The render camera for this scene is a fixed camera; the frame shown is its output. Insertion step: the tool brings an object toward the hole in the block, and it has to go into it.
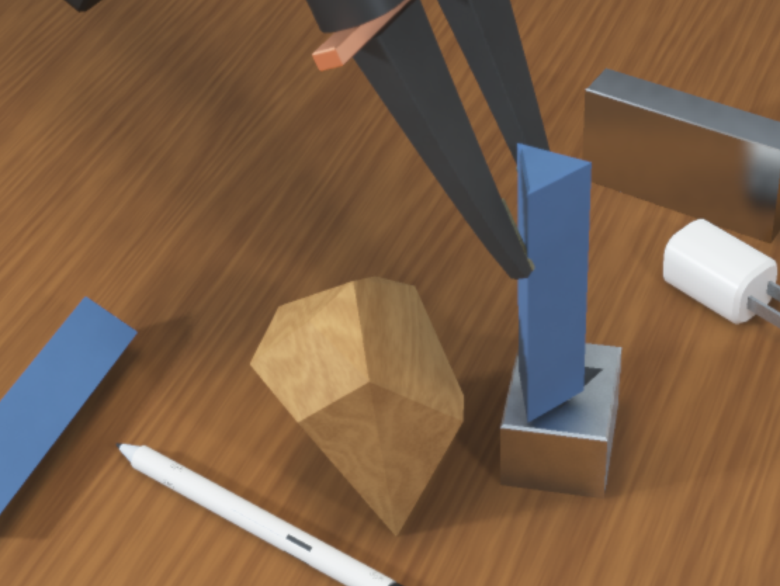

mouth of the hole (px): (565, 379)
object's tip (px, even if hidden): (543, 396)
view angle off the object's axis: 41.6 deg
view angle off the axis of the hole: 45.3 deg
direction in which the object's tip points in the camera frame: [0.06, 0.74, 0.67]
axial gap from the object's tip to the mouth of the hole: 2 mm
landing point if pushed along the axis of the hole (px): (543, 400)

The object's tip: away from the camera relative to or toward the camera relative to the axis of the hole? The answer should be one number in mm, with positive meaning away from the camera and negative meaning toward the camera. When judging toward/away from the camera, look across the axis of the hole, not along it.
-12

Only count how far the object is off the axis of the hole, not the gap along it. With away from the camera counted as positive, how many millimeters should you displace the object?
12 mm

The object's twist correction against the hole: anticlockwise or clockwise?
The twist correction is anticlockwise.

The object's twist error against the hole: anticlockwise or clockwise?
The twist error is clockwise.

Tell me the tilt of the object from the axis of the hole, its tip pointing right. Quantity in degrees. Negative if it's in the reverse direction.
0.5

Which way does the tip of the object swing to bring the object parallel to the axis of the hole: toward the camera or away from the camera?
toward

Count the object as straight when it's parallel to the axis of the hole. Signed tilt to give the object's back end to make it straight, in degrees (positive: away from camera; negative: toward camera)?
+3.1°
